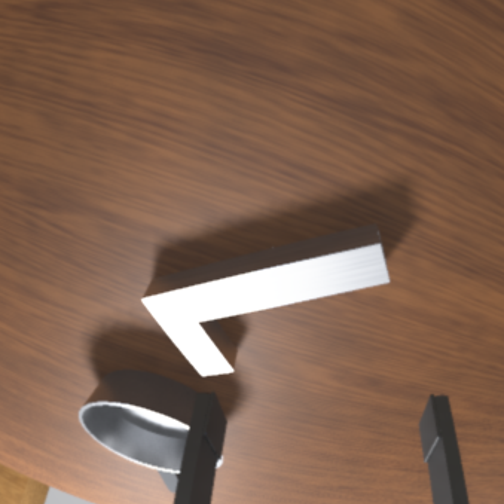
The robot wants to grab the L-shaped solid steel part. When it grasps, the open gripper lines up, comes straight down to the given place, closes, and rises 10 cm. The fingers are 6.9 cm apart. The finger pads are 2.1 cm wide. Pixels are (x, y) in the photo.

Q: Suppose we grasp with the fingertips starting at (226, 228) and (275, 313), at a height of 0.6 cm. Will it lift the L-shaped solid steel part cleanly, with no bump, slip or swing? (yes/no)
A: yes
